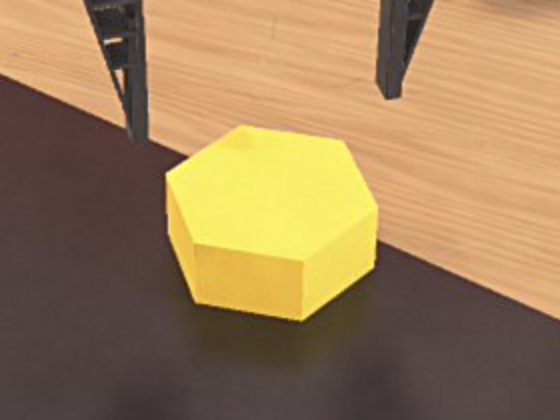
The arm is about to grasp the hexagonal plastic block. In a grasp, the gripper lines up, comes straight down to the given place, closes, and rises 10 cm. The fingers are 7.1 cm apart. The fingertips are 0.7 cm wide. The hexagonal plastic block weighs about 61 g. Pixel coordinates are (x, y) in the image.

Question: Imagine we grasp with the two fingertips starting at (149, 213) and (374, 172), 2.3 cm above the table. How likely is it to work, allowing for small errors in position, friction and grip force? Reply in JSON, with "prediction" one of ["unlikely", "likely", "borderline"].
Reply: {"prediction": "borderline"}
